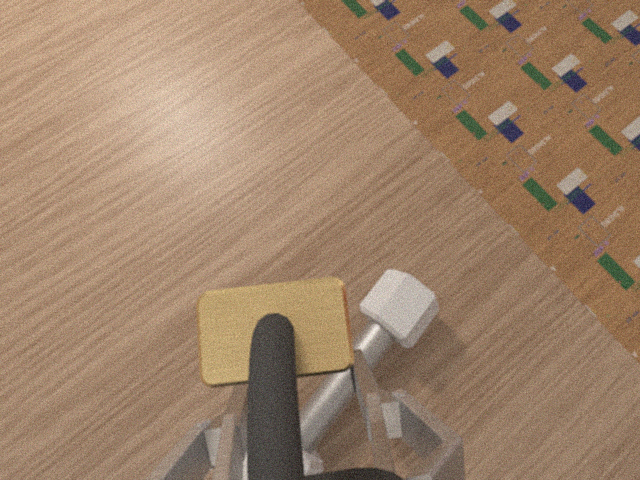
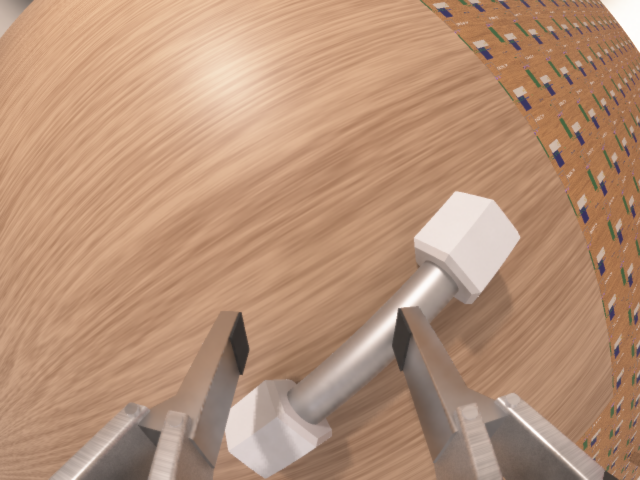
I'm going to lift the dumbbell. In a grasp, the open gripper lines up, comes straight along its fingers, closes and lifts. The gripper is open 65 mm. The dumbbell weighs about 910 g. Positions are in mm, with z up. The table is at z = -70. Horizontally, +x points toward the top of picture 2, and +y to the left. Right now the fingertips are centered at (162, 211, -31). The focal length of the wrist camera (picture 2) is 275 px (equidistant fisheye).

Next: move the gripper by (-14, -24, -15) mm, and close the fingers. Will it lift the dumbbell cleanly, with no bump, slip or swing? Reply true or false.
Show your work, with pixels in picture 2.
Open fingertips: (303, 352) and (430, 343)
Their height above the table: 24 mm
Way in: clear.
The fingers overlap it by 16 mm from their tips.
They meet a corner or a slope.
That's too steep for friction to hold.
Answer: false
